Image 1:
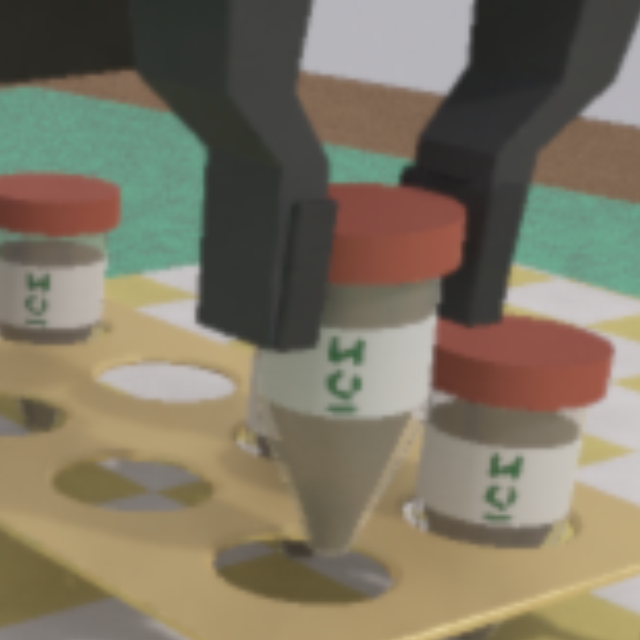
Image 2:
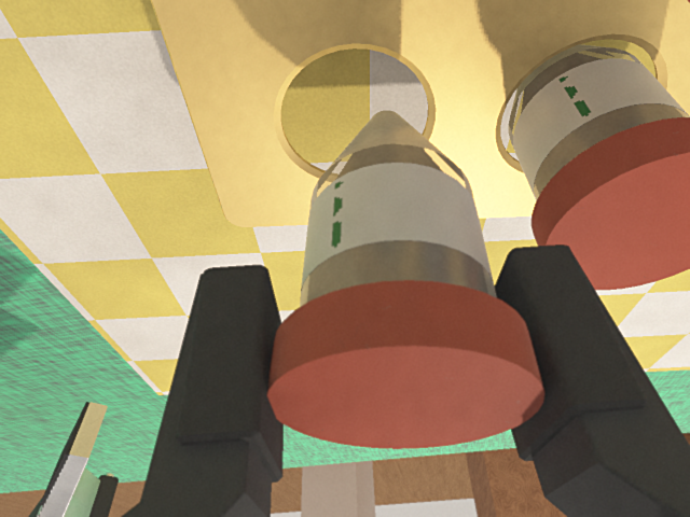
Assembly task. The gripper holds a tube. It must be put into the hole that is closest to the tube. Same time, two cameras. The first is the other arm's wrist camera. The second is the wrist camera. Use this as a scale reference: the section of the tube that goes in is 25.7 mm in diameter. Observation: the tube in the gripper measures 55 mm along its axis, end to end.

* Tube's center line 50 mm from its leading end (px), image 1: (354, 242)
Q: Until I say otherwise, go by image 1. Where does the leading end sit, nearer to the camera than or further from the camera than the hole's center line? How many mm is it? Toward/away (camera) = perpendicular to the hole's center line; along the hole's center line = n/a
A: Further, 5 mm
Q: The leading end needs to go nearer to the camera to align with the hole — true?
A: Yes
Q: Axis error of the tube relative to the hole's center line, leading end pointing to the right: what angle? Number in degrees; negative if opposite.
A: 2.1
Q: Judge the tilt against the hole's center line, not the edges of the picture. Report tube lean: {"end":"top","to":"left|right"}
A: {"end":"top","to":"left"}
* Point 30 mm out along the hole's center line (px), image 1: (324, 383)
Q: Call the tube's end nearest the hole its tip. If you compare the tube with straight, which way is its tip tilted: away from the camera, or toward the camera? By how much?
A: Away from the camera, 2.2 degrees
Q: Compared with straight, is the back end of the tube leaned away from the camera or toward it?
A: Toward the camera
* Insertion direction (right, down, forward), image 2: [-0.03, -0.78, 0.63]
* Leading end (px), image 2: (386, 124)
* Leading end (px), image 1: (328, 548)
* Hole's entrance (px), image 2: (354, 124)
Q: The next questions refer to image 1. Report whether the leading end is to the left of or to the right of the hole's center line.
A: Right
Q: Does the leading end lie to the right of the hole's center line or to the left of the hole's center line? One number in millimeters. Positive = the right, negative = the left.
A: 4
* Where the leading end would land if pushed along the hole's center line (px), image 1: (327, 555)
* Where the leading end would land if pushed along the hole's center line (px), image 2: (385, 120)
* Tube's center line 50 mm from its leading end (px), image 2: (399, 366)
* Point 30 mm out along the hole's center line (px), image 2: (363, 239)
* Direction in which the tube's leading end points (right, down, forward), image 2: [0.02, -0.78, 0.63]
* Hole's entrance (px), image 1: (302, 563)
